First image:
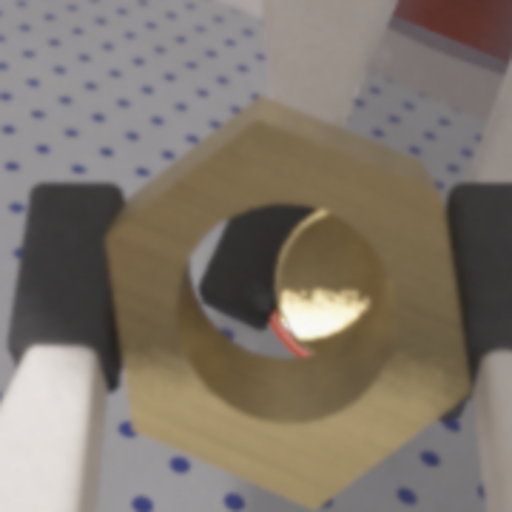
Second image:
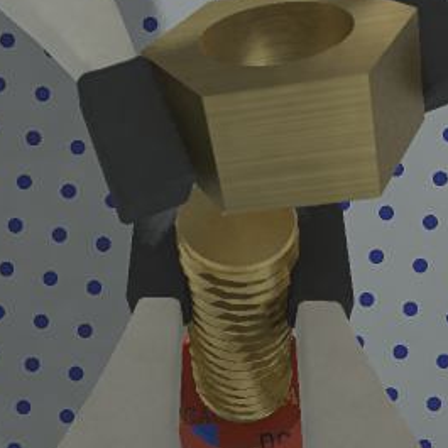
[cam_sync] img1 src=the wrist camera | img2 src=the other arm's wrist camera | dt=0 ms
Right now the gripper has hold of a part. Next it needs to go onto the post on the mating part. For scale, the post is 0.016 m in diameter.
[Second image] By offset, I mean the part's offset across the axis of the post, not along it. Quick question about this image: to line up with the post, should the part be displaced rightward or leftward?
It should be displaced leftward.

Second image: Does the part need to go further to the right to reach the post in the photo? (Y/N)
N

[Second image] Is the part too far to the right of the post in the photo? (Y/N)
Y

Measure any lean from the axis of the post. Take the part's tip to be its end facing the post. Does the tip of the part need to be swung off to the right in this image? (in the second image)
No.

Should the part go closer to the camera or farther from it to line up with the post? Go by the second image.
Closer

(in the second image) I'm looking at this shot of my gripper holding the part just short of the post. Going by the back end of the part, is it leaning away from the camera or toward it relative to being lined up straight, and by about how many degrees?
Away from the camera, 14°

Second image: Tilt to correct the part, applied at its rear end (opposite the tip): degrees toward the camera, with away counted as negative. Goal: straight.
14°

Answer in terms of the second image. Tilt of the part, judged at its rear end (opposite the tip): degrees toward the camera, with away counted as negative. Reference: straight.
-14°
